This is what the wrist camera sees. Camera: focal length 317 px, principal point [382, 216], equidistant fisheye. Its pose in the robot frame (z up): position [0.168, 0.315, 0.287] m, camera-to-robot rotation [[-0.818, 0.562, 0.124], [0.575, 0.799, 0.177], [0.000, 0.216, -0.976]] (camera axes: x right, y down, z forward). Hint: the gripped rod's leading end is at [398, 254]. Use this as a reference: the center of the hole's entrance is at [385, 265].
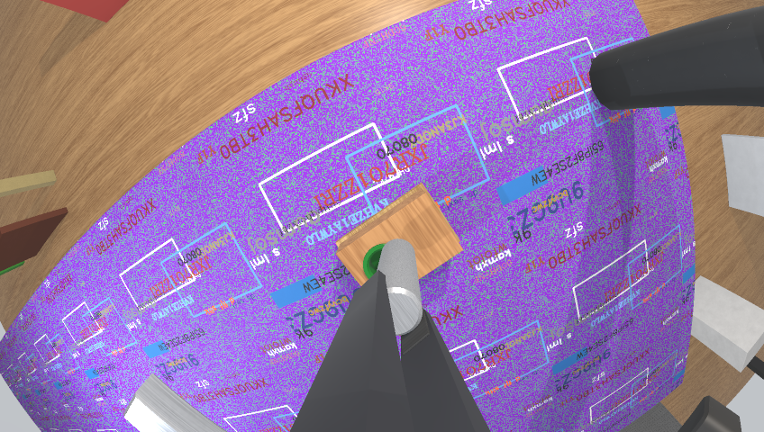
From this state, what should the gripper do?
Swing the gripped rod's rear end 3 degrees right and 4 degrees to the far side, pivoting on its tip. Shift the gripped rod 11.2 mm left and 12.2 mm to the far side. Then guide it straight in.
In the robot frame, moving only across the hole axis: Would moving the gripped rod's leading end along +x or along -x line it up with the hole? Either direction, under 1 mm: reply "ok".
+x
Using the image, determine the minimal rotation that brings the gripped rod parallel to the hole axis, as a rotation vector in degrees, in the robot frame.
[-5, -1, 0]
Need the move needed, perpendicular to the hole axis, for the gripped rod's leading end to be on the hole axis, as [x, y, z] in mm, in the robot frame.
[15.8, 5.0, 0.0]
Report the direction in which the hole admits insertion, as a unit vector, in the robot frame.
[0.00, 0.00, -1.00]
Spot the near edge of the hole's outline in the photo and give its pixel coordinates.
[384, 250]
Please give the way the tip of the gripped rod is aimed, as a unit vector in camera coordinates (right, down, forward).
[0.06, -0.16, 0.99]
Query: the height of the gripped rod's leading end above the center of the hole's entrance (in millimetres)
9.1 mm
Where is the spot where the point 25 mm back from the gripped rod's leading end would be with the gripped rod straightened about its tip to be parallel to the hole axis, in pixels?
[399, 265]
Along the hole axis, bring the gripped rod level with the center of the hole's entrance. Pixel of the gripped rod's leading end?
[397, 250]
